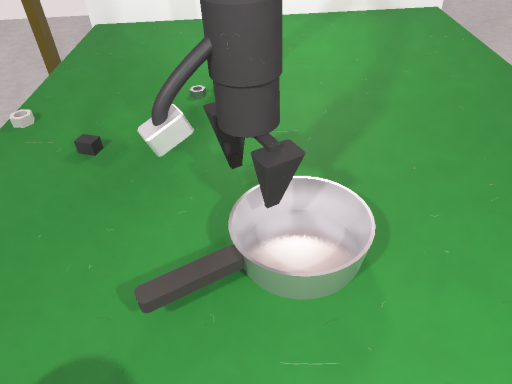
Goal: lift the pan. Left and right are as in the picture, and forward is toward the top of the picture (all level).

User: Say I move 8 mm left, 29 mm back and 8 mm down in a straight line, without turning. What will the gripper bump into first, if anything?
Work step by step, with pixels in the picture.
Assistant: Path of the gripper's tip: [253, 184] to [245, 207]
Height above the table: 52 mm to 44 mm
Nothing is in the way.
Answer: Nothing
